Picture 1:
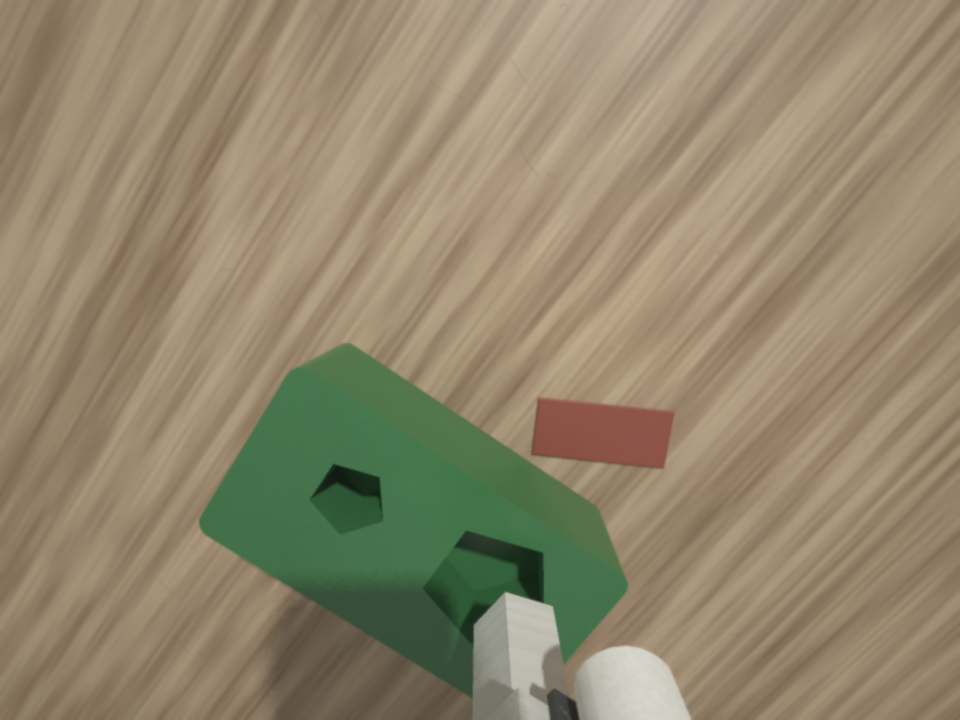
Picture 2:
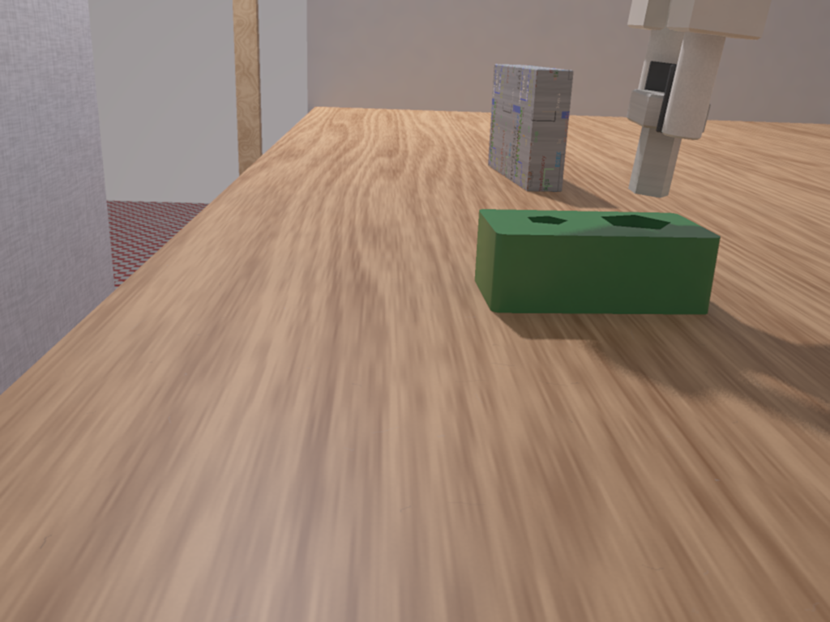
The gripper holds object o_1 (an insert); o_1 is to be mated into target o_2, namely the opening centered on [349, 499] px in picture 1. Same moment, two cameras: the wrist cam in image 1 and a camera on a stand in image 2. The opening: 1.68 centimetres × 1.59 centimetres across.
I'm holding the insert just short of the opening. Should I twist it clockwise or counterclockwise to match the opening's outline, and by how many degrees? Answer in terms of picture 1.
Counterclockwise, 4 degrees.

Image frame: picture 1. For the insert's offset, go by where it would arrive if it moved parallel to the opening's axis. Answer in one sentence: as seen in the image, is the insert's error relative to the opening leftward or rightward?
Its error is rightward.

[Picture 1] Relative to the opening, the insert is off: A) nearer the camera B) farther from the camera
B

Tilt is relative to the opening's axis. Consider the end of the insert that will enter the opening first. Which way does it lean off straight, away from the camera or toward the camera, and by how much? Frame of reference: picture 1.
Toward the camera, 4°

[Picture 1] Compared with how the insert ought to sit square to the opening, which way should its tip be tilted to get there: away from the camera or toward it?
Away from the camera

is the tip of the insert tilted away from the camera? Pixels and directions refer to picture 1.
no

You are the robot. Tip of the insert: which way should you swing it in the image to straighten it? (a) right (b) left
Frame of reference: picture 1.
a
